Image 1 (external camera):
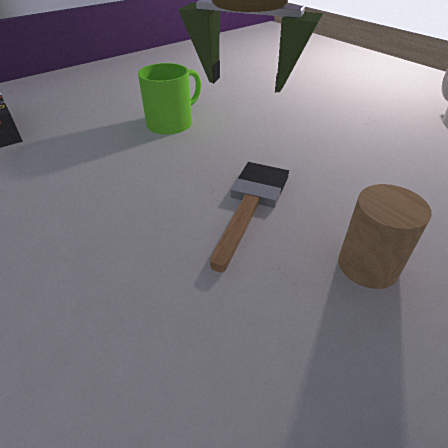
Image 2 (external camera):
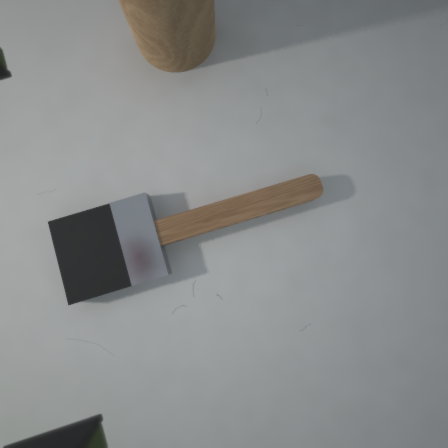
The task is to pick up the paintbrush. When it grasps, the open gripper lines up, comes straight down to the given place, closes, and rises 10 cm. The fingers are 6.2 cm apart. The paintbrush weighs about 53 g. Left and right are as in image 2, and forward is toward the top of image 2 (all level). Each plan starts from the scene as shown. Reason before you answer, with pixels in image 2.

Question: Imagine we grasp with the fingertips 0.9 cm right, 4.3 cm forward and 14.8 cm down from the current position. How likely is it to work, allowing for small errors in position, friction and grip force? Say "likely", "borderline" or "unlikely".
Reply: Open fingertips: (172, 151) and (197, 230)
Their height above the table: 0.3 cm
Way in: a finger hits the paintbrush at (185, 234).
Answer: unlikely

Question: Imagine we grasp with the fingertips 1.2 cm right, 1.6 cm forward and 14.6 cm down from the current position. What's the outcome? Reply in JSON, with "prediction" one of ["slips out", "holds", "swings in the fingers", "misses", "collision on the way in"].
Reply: Open fingertips: (175, 185) and (200, 267)
Their height above the table: 0.5 cm
Way in: clear.
The fingers overlap it by 0.7 cm from their tips.
Width at the pads: 1.7 cm
Once gripped, the pads press on it head-on.
Weight: about 53 g
Center of mass: (158, 233), 2.1 cm horizontally from the middle of where it's gripped
The pads can hold that.
Answer: {"prediction": "holds"}

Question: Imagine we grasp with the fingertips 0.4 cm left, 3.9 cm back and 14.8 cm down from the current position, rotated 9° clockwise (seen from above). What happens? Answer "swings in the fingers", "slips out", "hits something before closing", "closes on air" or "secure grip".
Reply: Open fingertips: (158, 259) and (170, 347)
Their height above the table: 0.4 cm
Way in: a finger hits the paintbrush at (143, 260).
Answer: hits something before closing

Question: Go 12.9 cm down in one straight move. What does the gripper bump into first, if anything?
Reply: Path of the gripper's tip: (8, 250) to (166, 248)
Height above the table: 15.1 cm to 2.2 cm
Nothing is in the way.
Answer: Nothing

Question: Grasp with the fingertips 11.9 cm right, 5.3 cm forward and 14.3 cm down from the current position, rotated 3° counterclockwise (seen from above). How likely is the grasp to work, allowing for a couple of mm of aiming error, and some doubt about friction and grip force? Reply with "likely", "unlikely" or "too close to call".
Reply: Open fingertips: (319, 136) and (352, 215)
Their height above the table: 0.8 cm
Way in: clear.
Between the pads: nothing. They close 0.5 cm to the side of it.
Answer: unlikely

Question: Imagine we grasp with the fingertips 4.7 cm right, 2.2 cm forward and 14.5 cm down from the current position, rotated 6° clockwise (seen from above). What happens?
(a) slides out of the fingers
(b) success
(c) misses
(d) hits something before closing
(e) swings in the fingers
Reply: Open fingertips: (226, 176) and (245, 259)
Their height above the table: 0.6 cm
Way in: clear.
The fingers overlap it by 0.6 cm from their tips.
Width at the pads: 1.8 cm
Once gripped, the pads press on it head-on.
Weight: about 53 g
Center of mass: (158, 233), 5.7 cm horizontally from the middle of where it's gripped
The pads can hold that.
Answer: b
